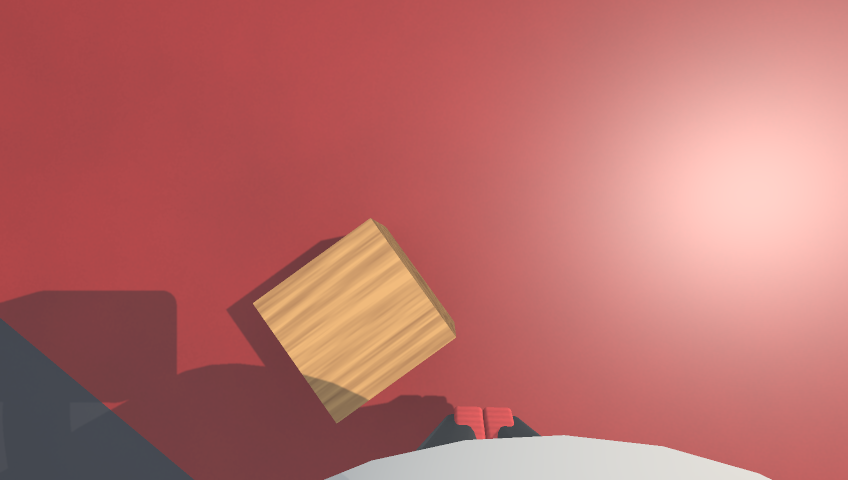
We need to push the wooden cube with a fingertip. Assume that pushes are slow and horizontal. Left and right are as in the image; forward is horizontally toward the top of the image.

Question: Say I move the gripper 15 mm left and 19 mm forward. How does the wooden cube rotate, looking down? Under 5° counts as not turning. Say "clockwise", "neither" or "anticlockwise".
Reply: anticlockwise
